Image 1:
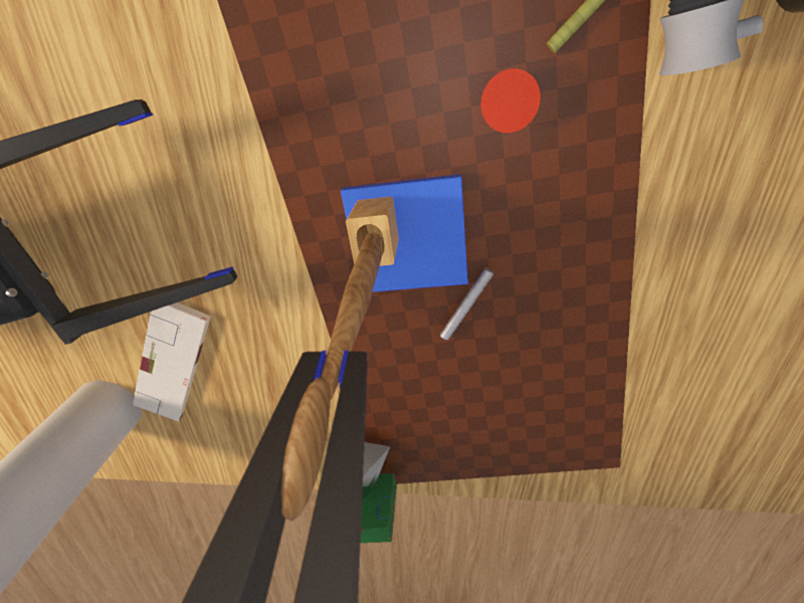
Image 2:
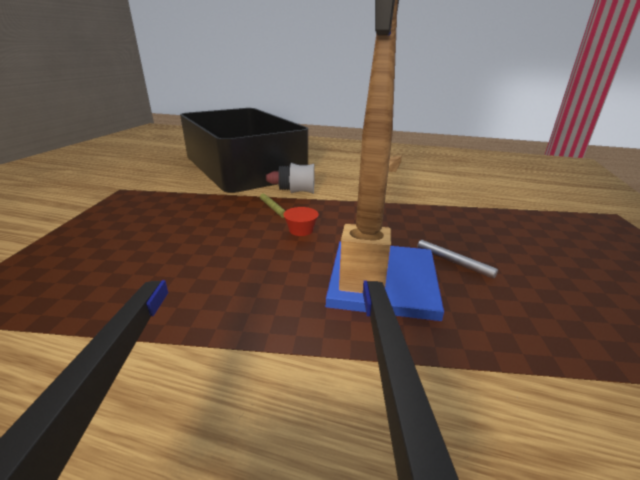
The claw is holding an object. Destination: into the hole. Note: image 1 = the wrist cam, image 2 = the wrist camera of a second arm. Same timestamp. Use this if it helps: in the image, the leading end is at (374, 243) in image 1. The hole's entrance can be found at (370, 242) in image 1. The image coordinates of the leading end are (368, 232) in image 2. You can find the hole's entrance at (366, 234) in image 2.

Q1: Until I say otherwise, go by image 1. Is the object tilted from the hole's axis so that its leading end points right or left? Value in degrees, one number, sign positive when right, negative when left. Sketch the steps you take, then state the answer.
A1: Leading end at (374, 243)
50 mm back along its center line: (361, 283)
If it were straight, that would be at (361, 283)
The difference has a component of 0.0 px left
At about 2.18 px/mm, that's 0.0 / 2.18 = 0.0 mm
Its back end leans asin(0.0 / 50) = 0° that way
So: 0

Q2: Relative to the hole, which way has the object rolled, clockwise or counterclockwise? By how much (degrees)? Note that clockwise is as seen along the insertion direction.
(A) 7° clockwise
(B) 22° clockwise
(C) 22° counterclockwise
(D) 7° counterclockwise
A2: A

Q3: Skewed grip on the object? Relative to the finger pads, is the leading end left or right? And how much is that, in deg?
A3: 4° right

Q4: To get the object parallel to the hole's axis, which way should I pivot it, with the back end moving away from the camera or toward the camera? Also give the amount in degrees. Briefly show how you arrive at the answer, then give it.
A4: Leading end at (374, 243)
50 mm back along its center line: (361, 283)
If it were straight, that would be at (361, 283)
The difference has a component of 0.0 px away from the camera
At about 1.9 px/mm, that's 0.0 / 1.9 = 0.0 mm
Its back end leans asin(0.0 / 50) = 0° that way
So: 0°

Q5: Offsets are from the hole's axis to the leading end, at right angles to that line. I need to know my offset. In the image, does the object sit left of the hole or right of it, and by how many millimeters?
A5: Right of it, 2.5 mm

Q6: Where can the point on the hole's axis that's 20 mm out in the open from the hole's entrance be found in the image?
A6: (365, 256)

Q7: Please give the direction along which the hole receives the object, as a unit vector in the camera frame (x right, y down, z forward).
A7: [0.07, -0.49, 0.87]

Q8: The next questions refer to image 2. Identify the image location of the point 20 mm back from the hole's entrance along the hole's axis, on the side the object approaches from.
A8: (369, 204)

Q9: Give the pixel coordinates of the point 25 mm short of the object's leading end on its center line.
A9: (371, 195)

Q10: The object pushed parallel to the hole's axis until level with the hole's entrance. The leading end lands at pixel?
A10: (368, 232)

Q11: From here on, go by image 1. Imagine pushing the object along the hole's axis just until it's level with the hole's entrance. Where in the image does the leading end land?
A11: (374, 243)

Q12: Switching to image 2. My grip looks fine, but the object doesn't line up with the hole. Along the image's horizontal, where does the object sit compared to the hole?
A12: To the right of it.
